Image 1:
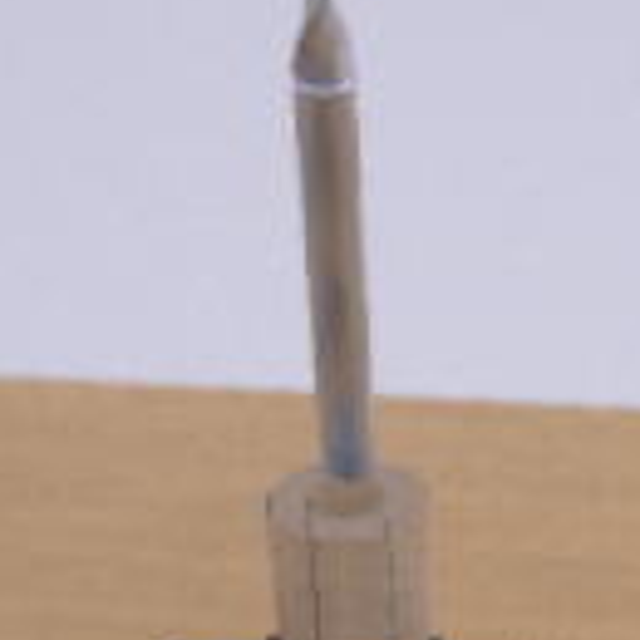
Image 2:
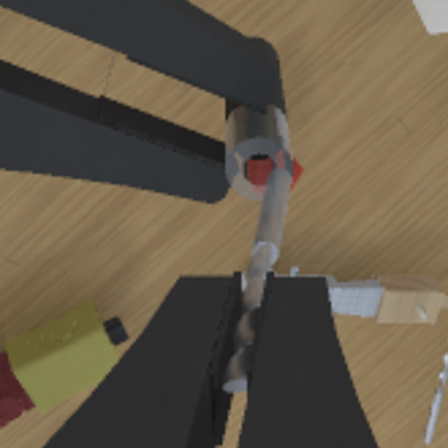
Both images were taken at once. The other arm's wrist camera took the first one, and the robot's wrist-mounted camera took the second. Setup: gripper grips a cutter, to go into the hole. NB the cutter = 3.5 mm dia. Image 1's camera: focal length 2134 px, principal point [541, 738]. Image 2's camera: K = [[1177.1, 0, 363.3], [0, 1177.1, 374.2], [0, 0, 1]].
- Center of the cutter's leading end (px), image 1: [348, 467]
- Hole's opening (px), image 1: [346, 498]
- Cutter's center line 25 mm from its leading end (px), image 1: [325, 99]
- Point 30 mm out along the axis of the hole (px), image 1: [309, 11]
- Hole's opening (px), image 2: [259, 169]
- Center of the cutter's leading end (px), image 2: [280, 178]
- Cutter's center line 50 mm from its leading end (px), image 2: [246, 344]
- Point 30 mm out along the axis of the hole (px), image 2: [267, 263]
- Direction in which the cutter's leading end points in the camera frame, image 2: [0.01, -0.51, 0.86]
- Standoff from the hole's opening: 0 mm
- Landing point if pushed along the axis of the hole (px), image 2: [280, 177]
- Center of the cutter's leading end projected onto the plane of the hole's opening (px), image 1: [349, 472]
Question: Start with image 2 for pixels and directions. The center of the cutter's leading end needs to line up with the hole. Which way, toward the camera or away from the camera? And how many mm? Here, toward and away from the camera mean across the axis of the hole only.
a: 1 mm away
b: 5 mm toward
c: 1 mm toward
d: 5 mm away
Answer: c
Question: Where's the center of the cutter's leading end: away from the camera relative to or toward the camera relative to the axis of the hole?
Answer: Away
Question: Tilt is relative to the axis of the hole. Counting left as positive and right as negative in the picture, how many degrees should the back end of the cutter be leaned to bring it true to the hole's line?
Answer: -7°
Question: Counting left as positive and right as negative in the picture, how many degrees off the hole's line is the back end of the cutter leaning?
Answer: 7°
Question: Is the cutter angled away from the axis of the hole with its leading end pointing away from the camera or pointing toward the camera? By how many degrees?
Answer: Away, 2°
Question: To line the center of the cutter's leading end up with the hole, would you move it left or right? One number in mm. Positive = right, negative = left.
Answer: -3
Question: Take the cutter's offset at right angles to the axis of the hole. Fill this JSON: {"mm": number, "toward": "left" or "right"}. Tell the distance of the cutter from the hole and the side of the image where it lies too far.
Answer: {"mm": 3, "toward": "right"}
